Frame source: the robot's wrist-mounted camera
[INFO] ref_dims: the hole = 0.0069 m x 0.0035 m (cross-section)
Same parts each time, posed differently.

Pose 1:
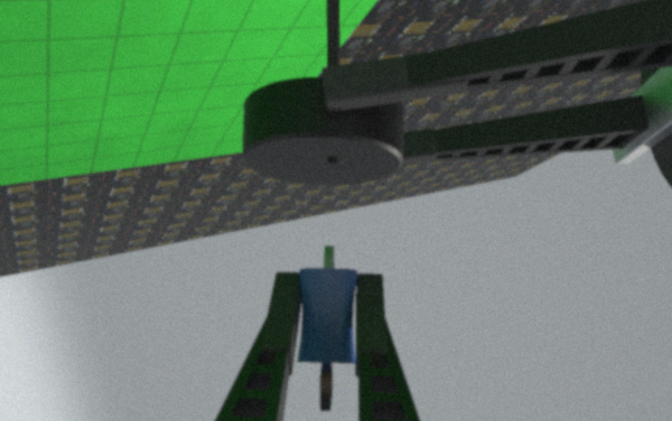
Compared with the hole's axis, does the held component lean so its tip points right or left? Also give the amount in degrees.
0.0°
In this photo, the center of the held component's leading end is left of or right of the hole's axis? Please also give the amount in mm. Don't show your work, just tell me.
0.0 mm
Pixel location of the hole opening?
(331, 159)
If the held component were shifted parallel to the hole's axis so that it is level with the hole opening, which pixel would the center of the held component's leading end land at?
(331, 159)

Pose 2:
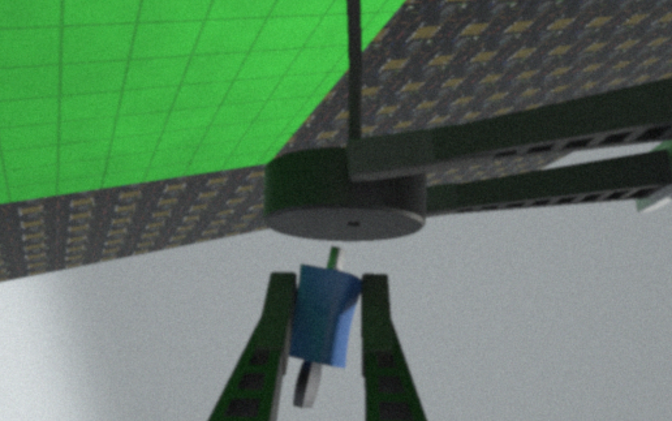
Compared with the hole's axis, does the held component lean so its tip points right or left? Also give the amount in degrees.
11.5° right
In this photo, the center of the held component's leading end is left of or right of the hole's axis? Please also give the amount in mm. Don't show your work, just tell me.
4.1 mm left
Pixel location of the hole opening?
(353, 223)
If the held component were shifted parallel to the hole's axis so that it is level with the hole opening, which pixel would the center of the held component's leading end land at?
(339, 223)

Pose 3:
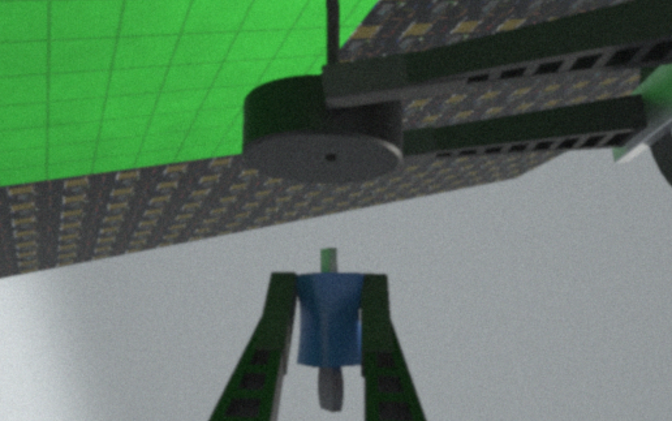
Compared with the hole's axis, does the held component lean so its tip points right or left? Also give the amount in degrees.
2.0° left
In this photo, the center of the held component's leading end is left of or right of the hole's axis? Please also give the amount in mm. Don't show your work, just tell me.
0.1 mm left
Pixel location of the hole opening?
(331, 157)
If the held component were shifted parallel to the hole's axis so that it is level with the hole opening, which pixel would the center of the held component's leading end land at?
(330, 156)

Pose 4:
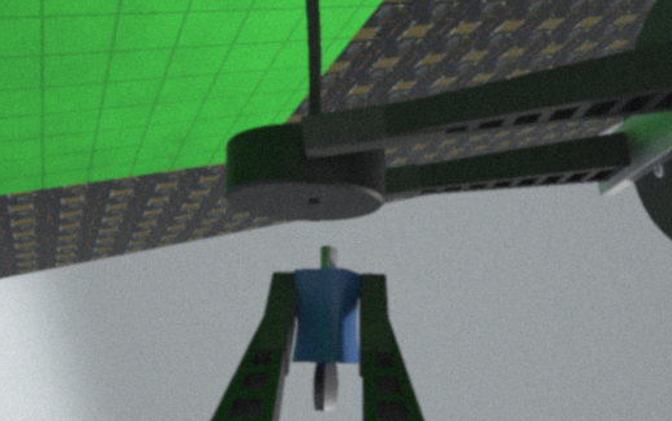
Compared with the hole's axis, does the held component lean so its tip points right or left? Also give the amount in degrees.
0.0°
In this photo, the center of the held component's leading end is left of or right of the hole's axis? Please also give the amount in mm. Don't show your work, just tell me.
4.9 mm right
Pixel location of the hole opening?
(313, 201)
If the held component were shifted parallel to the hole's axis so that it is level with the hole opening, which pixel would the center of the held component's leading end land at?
(330, 199)

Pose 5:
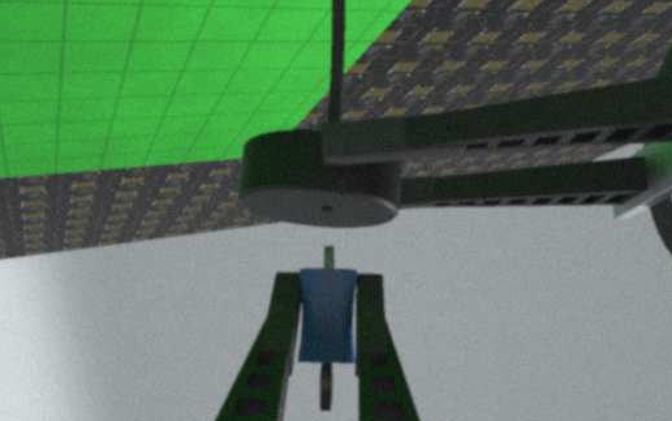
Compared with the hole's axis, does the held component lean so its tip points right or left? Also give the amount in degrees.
3.6° left
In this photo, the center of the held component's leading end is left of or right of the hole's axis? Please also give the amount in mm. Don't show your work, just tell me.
1.7 mm right
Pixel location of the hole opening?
(327, 208)
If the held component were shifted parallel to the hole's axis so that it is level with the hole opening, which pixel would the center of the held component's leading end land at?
(333, 207)

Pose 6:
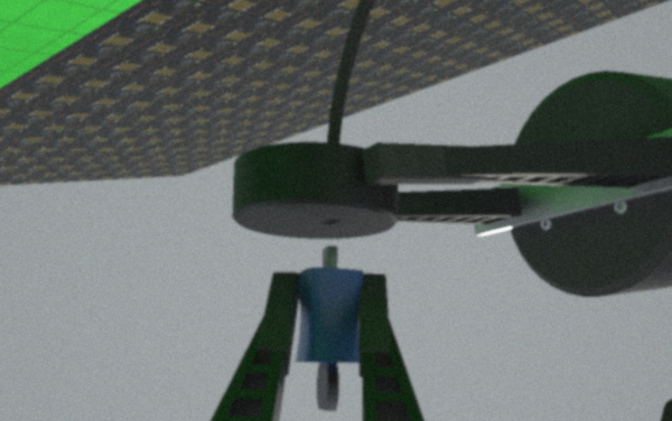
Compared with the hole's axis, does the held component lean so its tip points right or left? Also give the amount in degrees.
0.2° left
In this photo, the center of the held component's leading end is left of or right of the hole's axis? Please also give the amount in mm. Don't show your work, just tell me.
0.1 mm left
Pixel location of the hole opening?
(330, 222)
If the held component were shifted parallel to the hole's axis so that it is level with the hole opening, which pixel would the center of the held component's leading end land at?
(330, 223)

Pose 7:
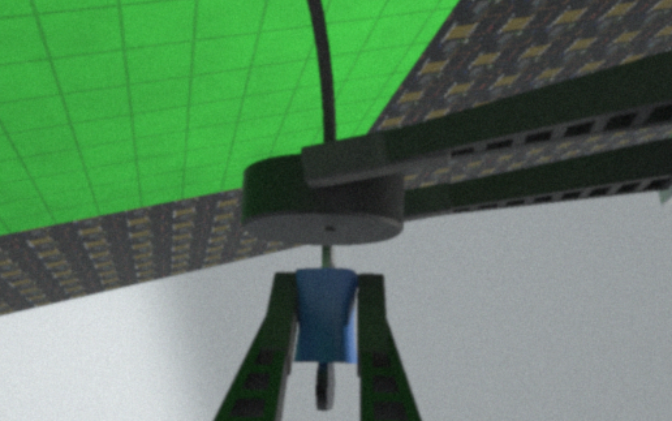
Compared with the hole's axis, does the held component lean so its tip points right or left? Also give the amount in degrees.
0.1° right
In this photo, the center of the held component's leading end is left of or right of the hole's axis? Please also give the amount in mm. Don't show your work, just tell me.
0.1 mm right
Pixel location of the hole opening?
(328, 228)
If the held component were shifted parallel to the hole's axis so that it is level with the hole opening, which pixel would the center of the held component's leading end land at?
(329, 228)

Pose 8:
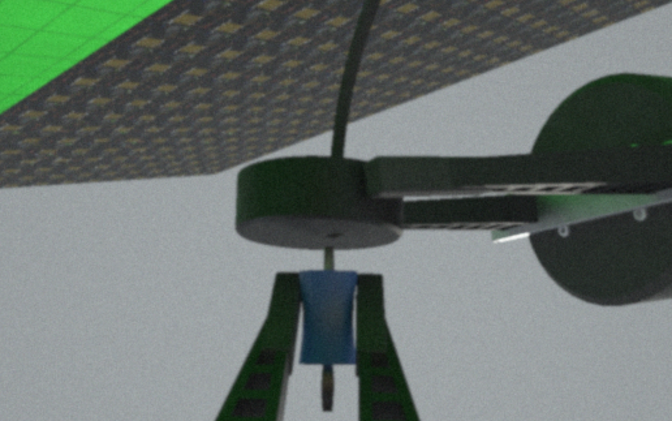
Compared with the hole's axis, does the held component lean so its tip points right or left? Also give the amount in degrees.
0.9° left
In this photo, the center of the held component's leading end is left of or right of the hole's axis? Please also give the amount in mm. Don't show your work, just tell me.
1.5 mm left
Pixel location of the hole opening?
(334, 235)
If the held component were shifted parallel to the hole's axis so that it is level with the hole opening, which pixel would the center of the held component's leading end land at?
(329, 237)
